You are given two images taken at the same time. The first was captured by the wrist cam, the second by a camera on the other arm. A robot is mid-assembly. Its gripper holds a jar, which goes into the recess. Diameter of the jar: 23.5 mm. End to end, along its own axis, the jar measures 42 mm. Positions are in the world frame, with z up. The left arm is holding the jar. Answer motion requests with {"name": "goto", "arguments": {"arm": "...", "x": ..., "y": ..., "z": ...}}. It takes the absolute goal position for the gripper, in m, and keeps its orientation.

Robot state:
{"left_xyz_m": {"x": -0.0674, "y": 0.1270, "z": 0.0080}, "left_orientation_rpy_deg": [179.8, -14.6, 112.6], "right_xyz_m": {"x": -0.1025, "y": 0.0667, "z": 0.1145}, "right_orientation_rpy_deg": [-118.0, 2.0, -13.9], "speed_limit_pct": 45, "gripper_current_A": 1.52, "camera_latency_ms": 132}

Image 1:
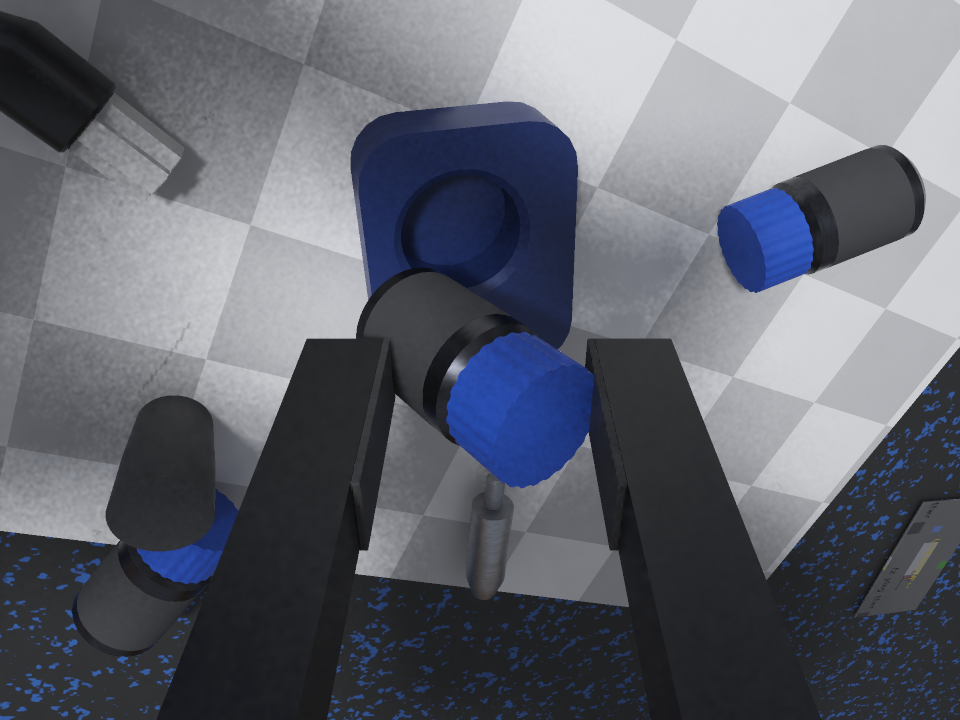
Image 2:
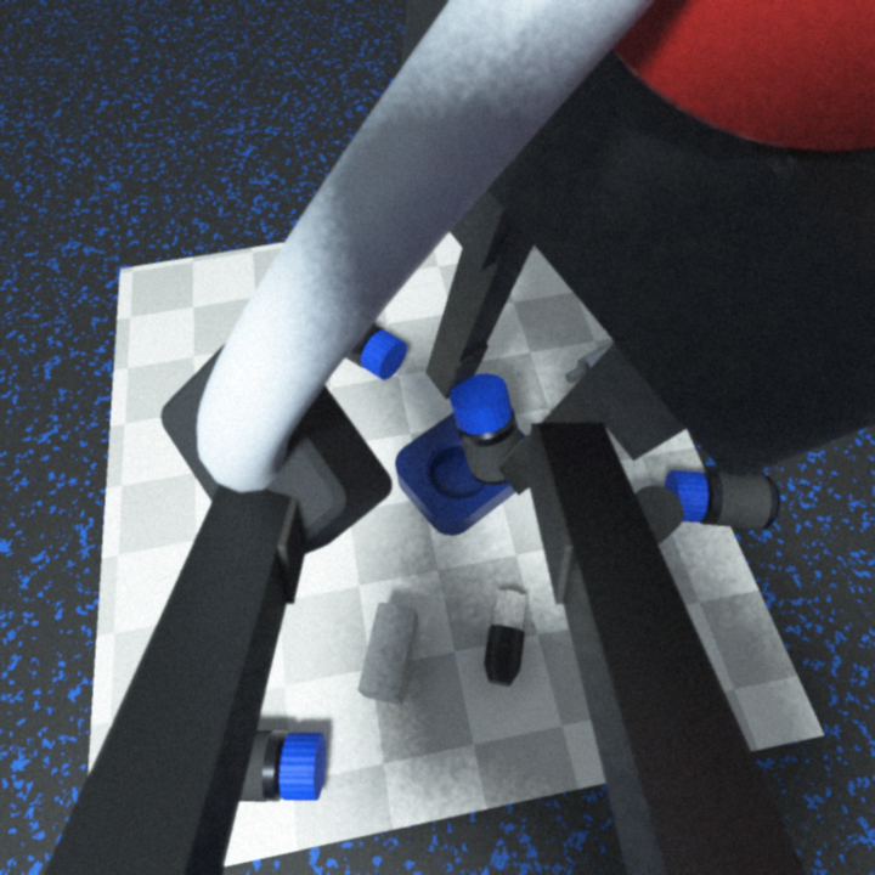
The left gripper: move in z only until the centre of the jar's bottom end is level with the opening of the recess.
{"name": "goto", "arguments": {"arm": "left", "x": -0.0674, "y": 0.1270, "z": -0.0070}}
